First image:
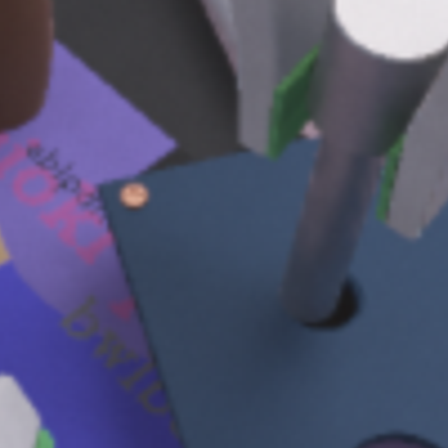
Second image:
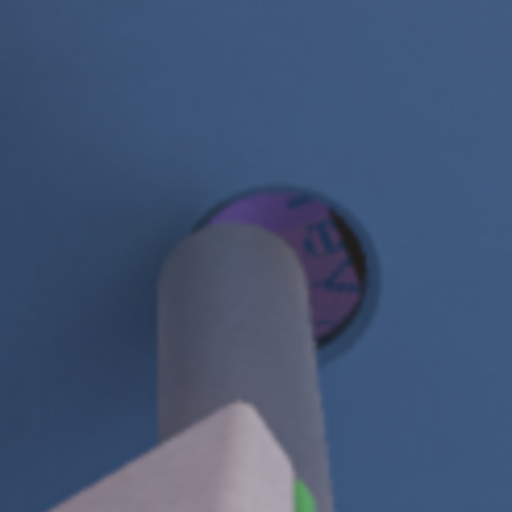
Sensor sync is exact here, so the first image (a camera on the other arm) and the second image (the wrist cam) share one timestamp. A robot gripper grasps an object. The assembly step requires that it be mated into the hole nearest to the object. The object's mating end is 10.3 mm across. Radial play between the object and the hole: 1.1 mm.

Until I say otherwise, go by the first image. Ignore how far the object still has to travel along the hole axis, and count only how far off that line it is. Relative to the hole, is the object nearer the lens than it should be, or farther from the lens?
Nearer
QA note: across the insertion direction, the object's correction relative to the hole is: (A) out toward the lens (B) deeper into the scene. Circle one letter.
B
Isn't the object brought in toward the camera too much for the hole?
Yes
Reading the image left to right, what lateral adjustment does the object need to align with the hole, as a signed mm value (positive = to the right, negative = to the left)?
+2.8 mm
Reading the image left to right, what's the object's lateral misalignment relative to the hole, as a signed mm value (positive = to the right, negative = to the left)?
-2.8 mm
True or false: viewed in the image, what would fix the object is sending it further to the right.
True
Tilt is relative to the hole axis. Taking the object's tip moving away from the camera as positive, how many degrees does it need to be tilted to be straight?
-2°
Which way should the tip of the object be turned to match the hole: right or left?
Right
